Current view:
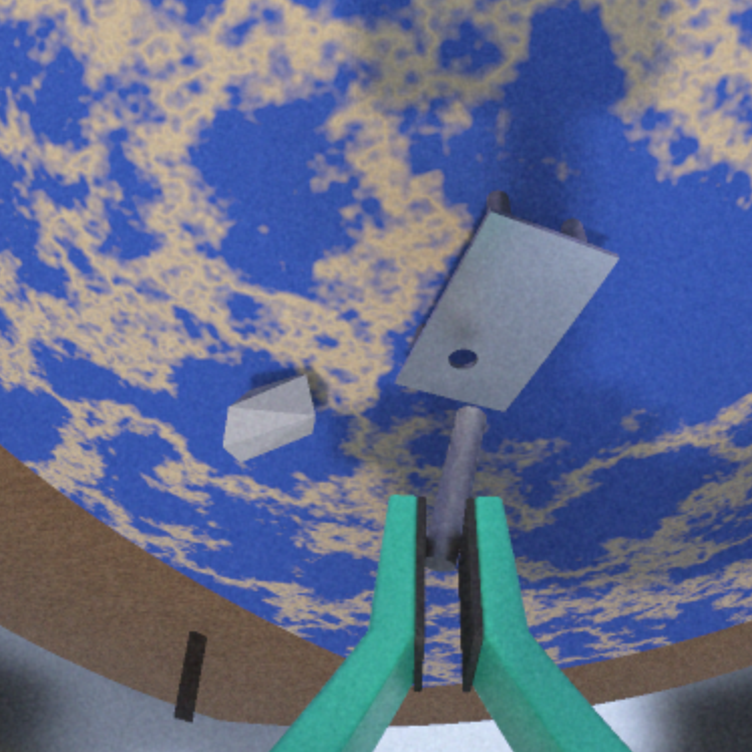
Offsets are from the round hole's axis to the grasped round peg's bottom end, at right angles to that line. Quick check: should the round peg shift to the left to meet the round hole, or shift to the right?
It should shift to the left.
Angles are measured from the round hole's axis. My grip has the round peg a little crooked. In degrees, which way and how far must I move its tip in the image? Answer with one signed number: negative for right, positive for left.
12°
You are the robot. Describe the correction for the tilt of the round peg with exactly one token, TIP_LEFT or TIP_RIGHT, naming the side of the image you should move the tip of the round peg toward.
TIP_LEFT
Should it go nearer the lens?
Yes
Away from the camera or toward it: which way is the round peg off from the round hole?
away
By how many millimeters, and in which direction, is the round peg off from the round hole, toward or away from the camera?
4.2 mm away from the camera
